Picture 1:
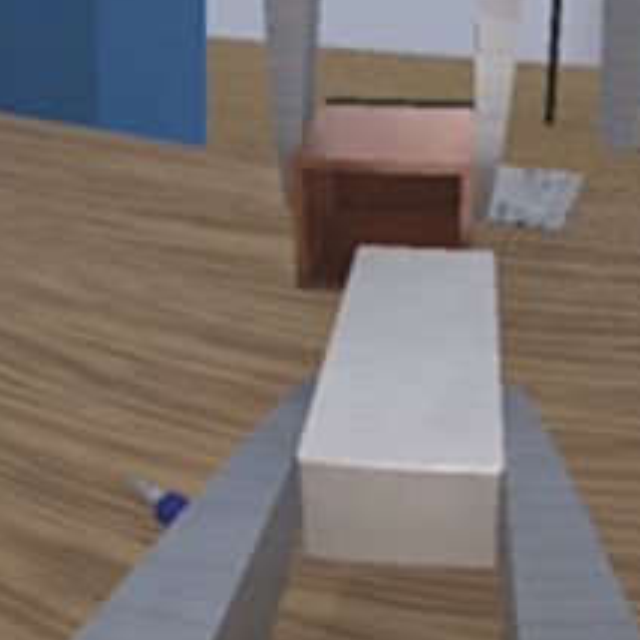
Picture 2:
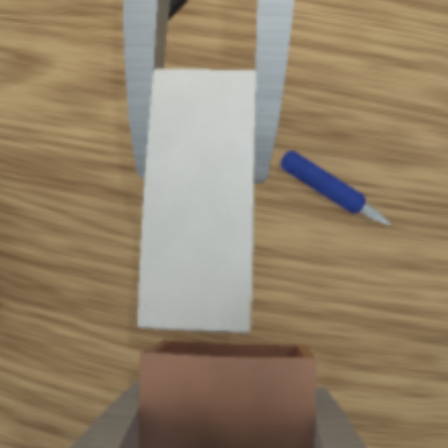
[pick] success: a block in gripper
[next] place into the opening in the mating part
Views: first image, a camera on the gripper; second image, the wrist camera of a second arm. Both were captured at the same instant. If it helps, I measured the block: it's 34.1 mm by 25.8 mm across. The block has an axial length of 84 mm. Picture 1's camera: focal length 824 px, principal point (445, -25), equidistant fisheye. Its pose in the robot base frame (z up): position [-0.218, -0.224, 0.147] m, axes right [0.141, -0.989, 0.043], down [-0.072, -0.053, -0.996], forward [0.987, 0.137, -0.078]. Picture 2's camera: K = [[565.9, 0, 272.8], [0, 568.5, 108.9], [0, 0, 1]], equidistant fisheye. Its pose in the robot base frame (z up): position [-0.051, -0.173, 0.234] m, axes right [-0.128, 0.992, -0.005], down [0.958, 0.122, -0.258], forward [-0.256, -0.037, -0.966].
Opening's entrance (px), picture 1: (381, 229)
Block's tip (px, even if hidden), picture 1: (425, 292)
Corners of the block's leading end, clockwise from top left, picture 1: (361, 247), (491, 252), (486, 333), (362, 328)
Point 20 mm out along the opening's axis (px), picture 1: (372, 265)
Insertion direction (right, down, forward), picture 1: [0.03, -0.13, 0.99]
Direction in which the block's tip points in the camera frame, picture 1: [0.03, -0.13, 0.99]
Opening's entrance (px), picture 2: (231, 349)
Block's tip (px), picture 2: (197, 328)
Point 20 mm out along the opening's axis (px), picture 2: (232, 283)
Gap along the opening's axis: 5 mm
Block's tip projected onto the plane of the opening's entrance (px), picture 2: (197, 343)
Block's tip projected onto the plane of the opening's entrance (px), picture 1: (426, 283)
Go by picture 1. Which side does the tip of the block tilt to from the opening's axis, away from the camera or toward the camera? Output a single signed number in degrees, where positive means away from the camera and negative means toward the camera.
0.0
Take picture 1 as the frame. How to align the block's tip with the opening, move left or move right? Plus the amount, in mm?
Left, 14 mm
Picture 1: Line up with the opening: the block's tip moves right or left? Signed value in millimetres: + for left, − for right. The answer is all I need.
+14
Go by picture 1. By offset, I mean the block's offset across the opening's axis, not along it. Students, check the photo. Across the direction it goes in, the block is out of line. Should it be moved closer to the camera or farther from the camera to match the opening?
Closer
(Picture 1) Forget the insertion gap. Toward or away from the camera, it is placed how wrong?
Too far away from the camera
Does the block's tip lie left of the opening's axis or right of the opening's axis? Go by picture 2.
Left
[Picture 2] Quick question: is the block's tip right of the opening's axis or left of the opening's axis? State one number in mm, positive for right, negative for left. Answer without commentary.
-10
